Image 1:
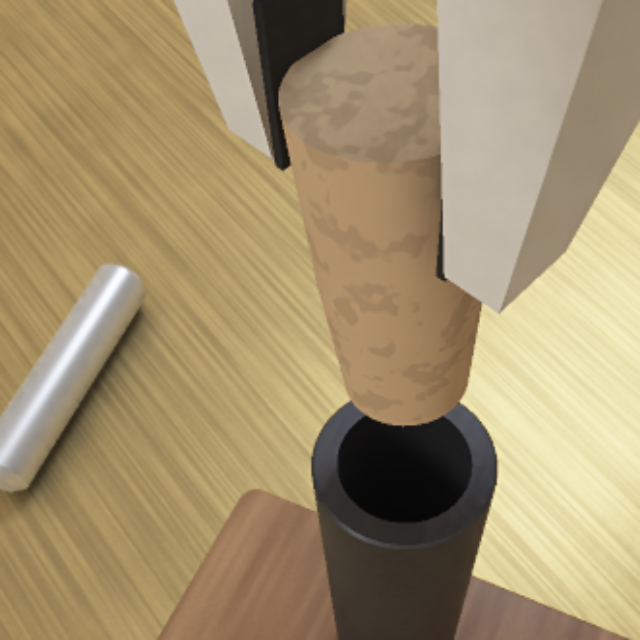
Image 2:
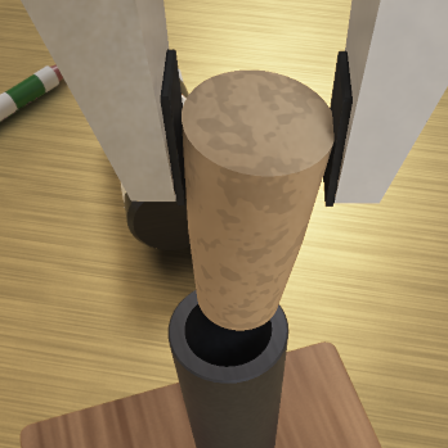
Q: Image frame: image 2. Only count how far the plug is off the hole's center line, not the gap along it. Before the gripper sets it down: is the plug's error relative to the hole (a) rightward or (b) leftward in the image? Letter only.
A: a

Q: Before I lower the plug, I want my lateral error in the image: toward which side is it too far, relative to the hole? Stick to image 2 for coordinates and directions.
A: The right.

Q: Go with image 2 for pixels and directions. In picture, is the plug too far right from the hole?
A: Yes

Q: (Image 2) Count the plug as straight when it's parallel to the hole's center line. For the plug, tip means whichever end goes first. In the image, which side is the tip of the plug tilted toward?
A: Left

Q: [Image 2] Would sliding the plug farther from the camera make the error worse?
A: No
